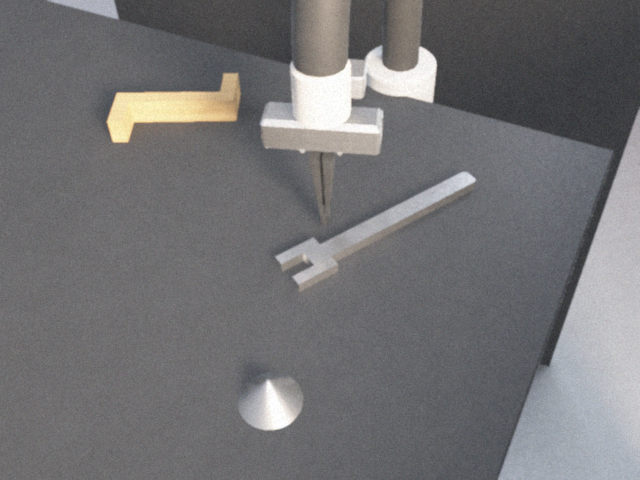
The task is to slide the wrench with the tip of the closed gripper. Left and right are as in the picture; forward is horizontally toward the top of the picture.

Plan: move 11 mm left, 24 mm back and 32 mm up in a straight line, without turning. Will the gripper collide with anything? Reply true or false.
false
